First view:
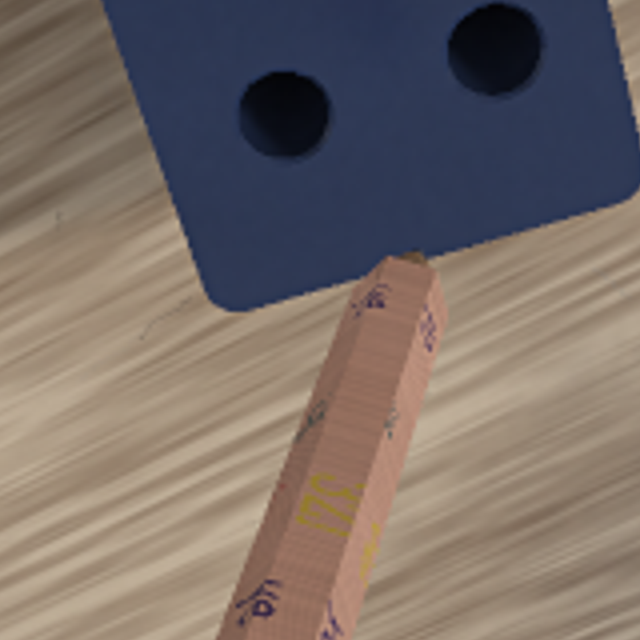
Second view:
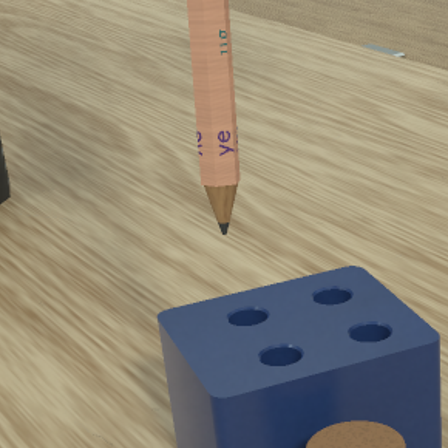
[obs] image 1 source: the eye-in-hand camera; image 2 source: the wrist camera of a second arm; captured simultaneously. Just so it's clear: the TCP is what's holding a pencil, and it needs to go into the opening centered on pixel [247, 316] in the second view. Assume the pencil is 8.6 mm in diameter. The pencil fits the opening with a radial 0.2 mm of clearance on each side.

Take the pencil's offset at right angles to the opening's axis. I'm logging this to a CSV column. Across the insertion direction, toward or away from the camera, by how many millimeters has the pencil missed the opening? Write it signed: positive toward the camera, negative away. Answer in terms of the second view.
12
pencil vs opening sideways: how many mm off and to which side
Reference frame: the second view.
3 mm, left
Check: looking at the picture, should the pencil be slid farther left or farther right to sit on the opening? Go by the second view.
Farther right
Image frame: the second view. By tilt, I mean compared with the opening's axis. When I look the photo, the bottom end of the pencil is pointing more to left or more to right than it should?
left
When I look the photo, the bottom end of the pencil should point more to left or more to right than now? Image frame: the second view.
right
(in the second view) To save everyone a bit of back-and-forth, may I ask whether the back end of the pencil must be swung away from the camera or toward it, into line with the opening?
Toward
